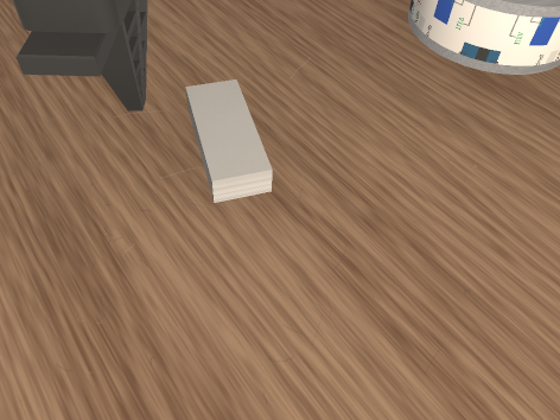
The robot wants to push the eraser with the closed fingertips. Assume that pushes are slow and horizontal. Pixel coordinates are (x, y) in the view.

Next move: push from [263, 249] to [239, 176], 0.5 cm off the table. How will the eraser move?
It slides along with almost no turn.
